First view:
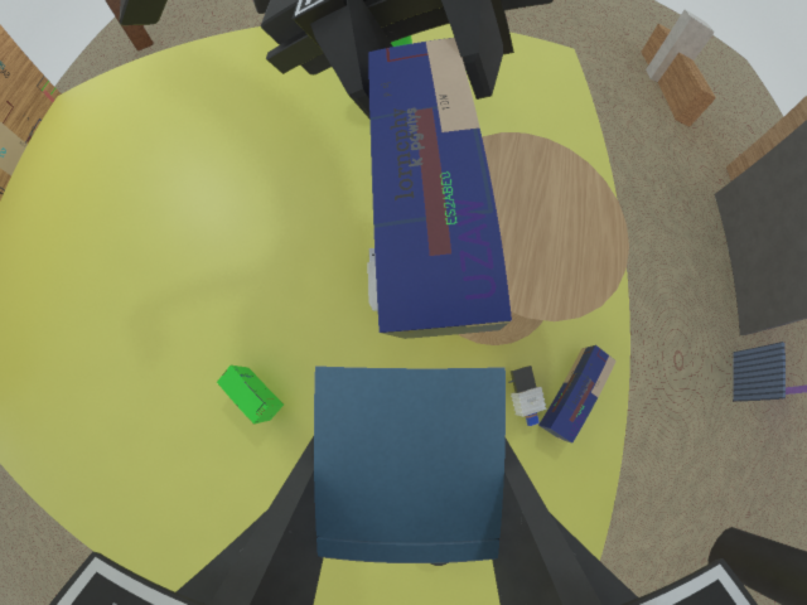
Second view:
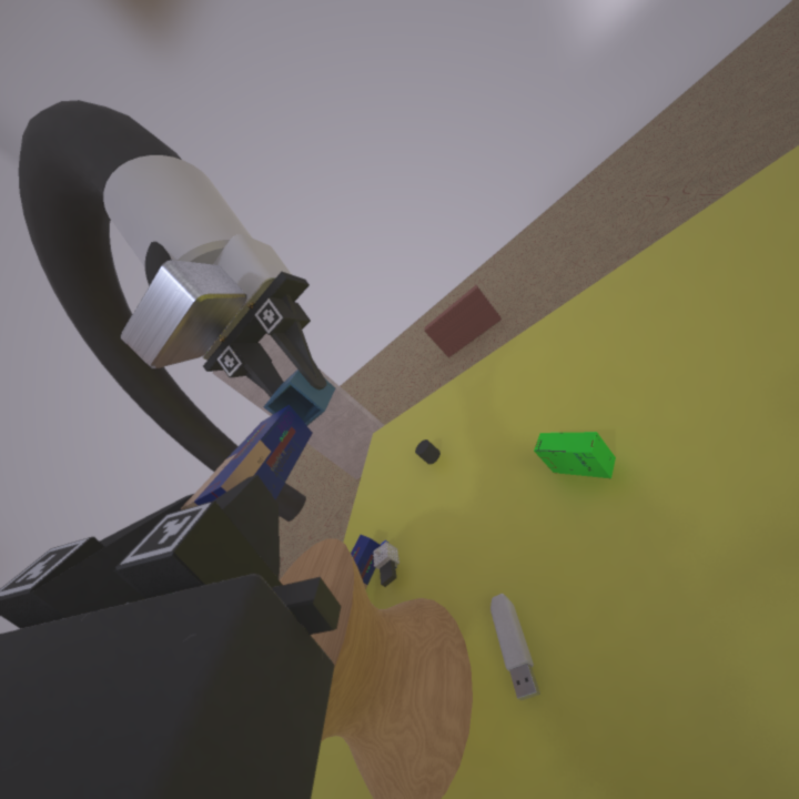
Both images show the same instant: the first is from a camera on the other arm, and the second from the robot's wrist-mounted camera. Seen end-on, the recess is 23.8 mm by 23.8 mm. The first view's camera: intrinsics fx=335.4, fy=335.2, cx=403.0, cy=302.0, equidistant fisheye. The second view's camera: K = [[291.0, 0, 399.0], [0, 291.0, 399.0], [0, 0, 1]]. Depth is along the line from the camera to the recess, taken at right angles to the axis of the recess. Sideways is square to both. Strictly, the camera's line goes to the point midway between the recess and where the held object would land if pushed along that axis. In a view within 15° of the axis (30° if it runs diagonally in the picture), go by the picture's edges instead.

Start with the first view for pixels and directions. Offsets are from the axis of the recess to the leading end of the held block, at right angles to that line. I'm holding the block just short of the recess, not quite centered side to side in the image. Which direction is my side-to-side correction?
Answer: Leftward.

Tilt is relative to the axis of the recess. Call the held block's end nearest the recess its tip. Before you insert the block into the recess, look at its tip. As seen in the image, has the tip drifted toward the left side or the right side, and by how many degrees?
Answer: The right side, 4.1 degrees

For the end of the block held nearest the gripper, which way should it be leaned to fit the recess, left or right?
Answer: right

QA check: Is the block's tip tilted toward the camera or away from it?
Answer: The tip is tilted 4.1° away from the camera.

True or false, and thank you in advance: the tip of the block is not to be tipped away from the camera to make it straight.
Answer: True

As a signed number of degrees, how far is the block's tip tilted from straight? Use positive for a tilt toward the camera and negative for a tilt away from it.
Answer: -4.1°

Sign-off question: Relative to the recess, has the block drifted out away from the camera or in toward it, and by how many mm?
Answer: Out away from the camera, 5 mm

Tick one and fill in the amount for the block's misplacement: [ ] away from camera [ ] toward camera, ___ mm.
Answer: Away from camera, 5 mm

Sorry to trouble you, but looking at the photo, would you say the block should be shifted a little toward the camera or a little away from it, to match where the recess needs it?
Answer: toward
